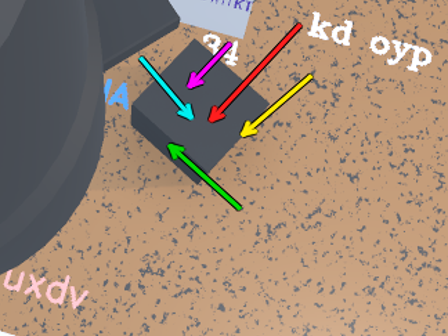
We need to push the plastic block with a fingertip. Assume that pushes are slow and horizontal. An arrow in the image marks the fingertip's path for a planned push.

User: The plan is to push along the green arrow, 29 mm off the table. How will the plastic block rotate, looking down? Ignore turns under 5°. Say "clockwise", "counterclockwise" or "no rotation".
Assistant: clockwise
